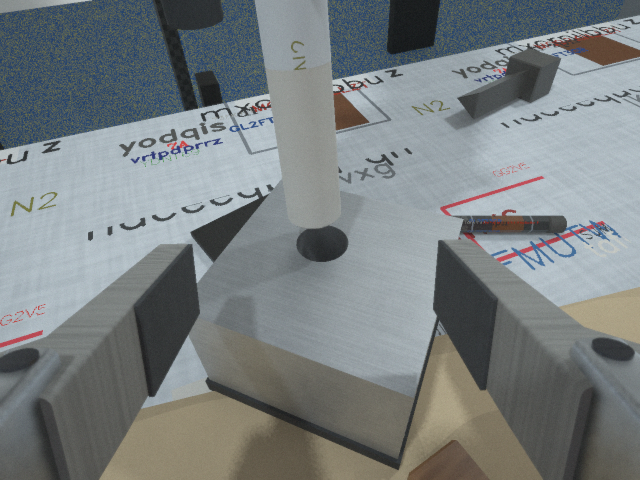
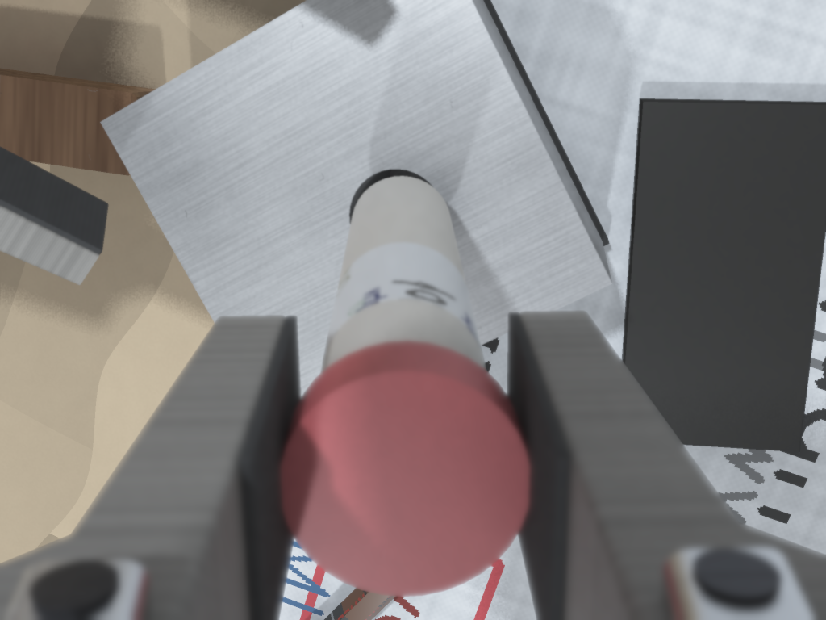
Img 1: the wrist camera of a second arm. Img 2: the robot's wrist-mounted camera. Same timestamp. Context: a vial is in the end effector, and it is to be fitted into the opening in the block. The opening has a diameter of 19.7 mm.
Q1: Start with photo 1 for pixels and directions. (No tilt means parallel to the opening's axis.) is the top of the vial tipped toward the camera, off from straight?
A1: no

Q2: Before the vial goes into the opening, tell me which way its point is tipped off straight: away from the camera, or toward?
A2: Toward

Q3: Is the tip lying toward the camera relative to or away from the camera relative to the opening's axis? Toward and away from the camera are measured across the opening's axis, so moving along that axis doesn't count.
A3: Away

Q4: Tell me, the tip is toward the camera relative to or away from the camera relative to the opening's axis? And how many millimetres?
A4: Away, 2.0 mm

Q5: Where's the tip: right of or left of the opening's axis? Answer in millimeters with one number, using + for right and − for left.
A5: -2.1

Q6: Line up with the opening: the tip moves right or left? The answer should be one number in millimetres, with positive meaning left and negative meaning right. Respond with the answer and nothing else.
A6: -2.1

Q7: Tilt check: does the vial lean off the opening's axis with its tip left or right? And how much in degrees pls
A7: Right, 2°

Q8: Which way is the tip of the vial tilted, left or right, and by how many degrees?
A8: Right, 2 degrees

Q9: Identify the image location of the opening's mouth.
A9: [322, 242]

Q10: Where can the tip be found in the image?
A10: [314, 215]

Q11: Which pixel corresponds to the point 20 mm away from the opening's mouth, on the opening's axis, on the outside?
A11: [320, 201]

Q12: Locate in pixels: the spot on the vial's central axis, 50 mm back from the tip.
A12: [298, 69]

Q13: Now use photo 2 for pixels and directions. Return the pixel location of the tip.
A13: [401, 224]

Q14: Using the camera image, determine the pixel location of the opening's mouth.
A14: [396, 217]

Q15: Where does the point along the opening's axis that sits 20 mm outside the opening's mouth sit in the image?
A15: [379, 233]

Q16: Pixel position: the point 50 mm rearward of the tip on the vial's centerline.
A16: [402, 303]

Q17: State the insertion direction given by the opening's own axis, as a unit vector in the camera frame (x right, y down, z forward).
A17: [0.14, -0.24, 0.96]

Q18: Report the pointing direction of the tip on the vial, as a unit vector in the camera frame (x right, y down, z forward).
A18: [-0.01, -0.31, 0.95]

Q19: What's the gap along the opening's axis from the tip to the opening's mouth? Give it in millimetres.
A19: 11.9 mm

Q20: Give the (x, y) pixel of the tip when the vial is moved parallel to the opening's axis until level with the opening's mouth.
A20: [410, 215]

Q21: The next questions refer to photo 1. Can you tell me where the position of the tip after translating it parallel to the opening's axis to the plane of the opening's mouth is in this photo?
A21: [316, 239]
